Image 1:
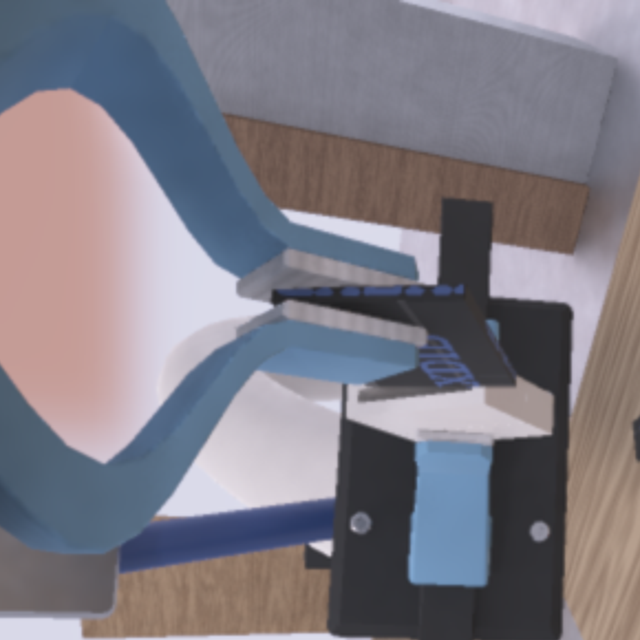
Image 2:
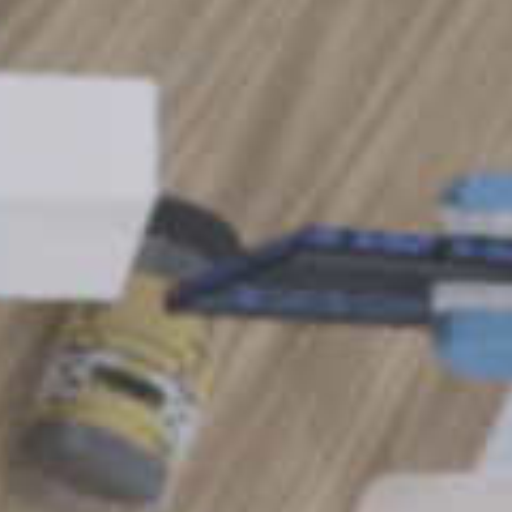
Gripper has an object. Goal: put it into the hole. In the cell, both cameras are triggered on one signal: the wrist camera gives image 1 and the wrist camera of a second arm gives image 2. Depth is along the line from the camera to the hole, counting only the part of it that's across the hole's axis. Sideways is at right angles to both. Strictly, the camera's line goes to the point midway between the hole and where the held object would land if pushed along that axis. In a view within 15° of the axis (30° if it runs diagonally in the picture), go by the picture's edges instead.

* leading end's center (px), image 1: [441, 381]
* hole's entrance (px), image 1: [412, 389]
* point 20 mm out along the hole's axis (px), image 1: [331, 355]
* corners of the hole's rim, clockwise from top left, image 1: [358, 389], [472, 375], [472, 390], [357, 403]
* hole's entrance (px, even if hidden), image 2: [134, 204]
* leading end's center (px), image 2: [227, 273]
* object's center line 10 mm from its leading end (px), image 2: [335, 281]
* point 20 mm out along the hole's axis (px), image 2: [409, 214]
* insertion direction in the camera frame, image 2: [-0.99, 0.00, -0.14]
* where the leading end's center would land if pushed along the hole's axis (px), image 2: [120, 270]
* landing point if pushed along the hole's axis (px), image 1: [470, 394]

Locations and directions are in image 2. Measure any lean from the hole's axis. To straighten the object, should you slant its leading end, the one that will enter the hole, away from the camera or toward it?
away

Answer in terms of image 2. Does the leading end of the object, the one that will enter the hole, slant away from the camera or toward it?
toward

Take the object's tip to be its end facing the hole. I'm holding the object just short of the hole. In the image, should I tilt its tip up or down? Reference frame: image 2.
Down

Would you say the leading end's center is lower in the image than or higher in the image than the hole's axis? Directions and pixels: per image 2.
lower

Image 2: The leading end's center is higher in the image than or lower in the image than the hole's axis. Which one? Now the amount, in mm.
4.8 mm lower

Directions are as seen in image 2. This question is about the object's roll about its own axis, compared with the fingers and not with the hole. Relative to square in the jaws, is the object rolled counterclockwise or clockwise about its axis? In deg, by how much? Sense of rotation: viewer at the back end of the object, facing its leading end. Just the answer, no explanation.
2° clockwise

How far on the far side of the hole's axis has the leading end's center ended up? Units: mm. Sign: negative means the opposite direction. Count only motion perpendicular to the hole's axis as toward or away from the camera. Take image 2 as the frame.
11.2

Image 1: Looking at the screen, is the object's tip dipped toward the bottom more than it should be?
Yes

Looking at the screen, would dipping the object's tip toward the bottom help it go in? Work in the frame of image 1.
No
